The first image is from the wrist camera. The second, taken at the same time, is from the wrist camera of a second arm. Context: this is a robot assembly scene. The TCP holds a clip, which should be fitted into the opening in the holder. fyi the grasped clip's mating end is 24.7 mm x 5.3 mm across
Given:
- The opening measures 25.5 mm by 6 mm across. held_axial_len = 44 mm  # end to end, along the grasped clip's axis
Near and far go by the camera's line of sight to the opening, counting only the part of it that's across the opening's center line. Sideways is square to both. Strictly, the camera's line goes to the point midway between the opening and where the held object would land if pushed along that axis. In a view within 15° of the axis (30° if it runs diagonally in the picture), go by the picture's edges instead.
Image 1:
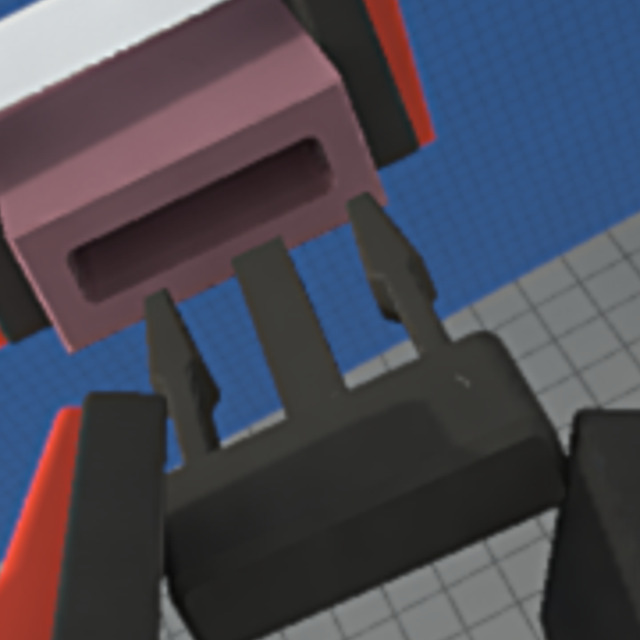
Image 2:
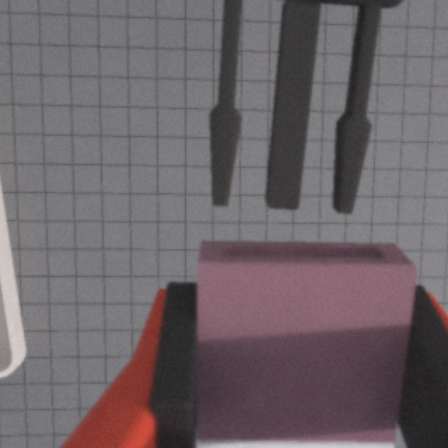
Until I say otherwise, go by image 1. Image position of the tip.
(265, 268)
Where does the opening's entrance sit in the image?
(201, 221)
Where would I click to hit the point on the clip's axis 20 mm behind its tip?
(308, 377)
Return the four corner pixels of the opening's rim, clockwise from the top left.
(61, 254), (316, 131), (339, 188), (89, 307)
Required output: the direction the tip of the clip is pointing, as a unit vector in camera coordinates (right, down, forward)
[-0.14, -0.56, 0.82]
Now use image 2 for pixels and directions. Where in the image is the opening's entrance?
(302, 251)
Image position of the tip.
(281, 206)
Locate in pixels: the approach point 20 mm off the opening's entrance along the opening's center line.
(311, 120)
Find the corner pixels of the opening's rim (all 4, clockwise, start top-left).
(222, 245), (378, 248), (387, 258), (222, 256)
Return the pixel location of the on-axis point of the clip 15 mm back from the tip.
(291, 108)
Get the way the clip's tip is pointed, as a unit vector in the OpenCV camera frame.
[-0.07, 0.92, 0.39]
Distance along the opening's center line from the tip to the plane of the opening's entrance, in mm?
6.4 mm
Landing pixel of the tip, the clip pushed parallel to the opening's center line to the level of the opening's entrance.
(279, 245)
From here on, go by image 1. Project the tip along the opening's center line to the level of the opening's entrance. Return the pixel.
(250, 240)
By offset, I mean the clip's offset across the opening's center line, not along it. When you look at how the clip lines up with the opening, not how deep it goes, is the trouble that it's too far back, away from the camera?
Yes
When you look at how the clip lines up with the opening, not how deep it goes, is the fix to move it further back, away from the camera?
No
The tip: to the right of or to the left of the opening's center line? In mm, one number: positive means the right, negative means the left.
3.3
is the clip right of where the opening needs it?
yes
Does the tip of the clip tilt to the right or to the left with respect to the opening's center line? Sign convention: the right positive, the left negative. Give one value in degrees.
3
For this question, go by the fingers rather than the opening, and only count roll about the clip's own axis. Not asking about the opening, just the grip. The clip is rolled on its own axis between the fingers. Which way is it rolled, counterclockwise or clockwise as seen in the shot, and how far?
Counterclockwise, 27°
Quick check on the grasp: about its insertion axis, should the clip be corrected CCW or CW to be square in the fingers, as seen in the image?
CW
